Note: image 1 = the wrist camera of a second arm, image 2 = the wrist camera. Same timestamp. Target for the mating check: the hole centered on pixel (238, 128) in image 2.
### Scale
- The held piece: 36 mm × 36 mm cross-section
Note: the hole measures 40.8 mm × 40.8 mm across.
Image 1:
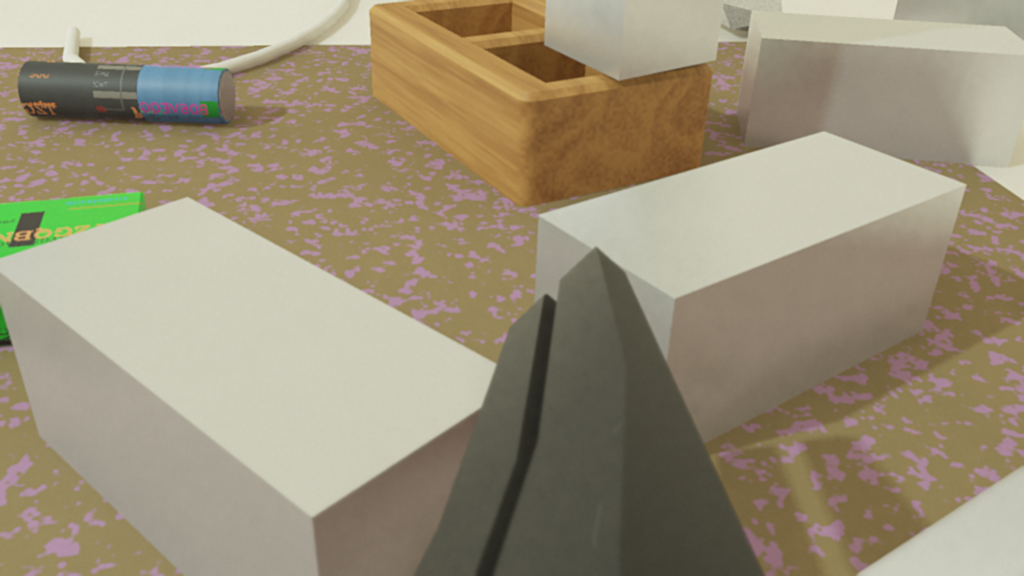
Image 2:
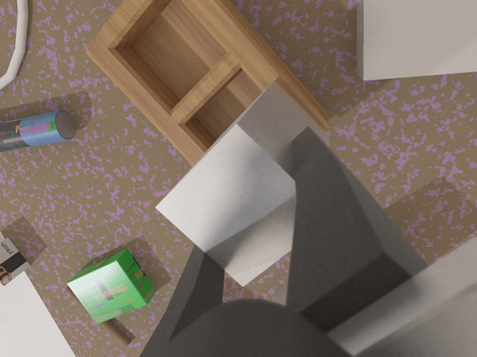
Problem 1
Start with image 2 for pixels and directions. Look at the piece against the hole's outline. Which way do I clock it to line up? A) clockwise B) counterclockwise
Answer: A
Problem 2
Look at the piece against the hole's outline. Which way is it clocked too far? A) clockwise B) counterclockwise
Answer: B
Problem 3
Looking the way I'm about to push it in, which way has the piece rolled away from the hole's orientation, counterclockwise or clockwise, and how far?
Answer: Counterclockwise, 3°.
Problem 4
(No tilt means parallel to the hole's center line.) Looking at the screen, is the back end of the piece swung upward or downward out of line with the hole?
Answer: downward
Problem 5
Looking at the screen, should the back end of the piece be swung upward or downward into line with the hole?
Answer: upward
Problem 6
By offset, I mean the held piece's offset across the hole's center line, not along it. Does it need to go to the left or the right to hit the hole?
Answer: left
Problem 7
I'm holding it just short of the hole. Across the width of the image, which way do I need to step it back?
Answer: To the left.
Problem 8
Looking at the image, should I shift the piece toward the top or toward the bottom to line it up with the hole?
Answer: Shift it toward the top of the image.
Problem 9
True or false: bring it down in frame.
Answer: False
